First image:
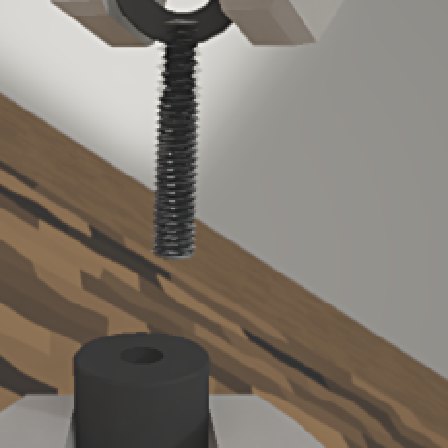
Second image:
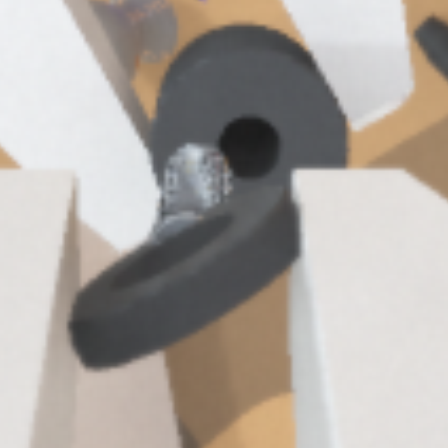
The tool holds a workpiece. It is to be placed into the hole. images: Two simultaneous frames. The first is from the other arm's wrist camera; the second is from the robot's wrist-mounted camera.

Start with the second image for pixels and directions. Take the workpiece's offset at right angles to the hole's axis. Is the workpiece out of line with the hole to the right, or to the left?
left
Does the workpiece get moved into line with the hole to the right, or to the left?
right
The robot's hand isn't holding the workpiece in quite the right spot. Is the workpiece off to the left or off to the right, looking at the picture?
It's off to the left.
